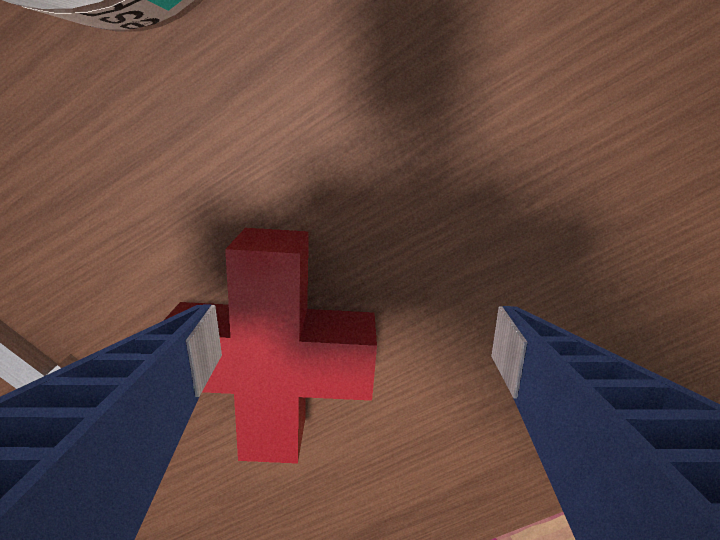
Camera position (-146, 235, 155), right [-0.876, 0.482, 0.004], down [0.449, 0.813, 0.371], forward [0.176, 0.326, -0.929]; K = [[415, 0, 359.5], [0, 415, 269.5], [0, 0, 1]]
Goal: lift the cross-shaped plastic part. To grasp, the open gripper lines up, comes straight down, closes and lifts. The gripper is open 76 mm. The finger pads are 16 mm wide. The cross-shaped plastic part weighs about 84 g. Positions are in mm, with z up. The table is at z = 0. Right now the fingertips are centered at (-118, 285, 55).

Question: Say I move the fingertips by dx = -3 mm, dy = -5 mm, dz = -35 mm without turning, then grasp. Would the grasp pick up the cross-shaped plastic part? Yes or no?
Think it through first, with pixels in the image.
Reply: Open fingertips: (248, 265) and (465, 266)
Their height above the table: 20 mm
Way in: a finger hits the cross-shaped plastic part at (243, 292).
Answer: No
